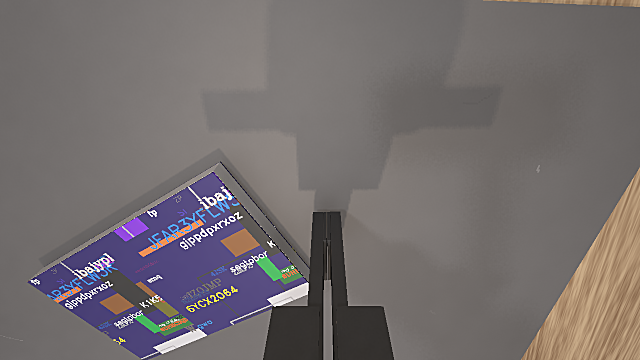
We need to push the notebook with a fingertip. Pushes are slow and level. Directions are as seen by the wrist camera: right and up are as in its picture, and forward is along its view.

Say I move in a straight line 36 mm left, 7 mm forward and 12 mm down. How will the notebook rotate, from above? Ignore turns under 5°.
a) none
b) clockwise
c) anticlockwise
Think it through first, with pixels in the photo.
The push goes from (326, 231) to (256, 252).
In the photo, it goes mostly left.
The center of mass is at (175, 278).
The push's line passes through the center of mass.
Pushing left, through the center of mass, slides it with almost no turn.
Answer: a
